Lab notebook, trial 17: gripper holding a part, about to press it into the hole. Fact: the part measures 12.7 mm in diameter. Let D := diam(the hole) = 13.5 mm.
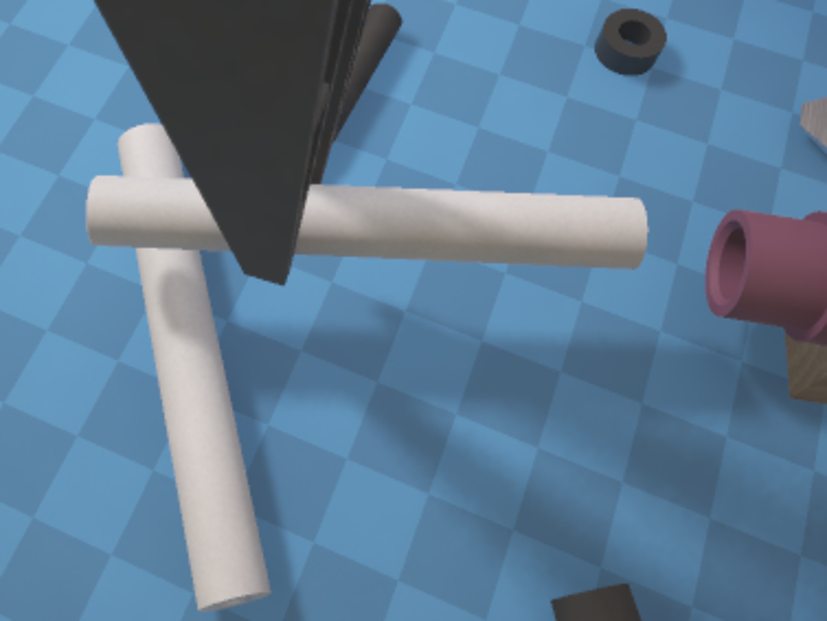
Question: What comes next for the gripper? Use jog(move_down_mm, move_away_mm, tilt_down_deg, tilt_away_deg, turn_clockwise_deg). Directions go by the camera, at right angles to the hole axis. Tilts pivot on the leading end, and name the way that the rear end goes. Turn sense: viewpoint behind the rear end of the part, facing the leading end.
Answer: jog(2.5, 7.6, -7, 4, 0)
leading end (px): (634, 233)
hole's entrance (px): (726, 262)
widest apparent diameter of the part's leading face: 71 px
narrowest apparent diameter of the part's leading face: 25 px
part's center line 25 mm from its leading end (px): (493, 227)
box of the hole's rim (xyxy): [711, 226, 742, 299]
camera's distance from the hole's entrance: 18.6 cm
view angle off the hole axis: 69 degrees
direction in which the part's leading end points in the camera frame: [1.00, 0.04, -0.02]
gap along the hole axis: 19.3 mm
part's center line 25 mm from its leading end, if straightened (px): (493, 210)
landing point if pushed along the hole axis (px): (745, 251)
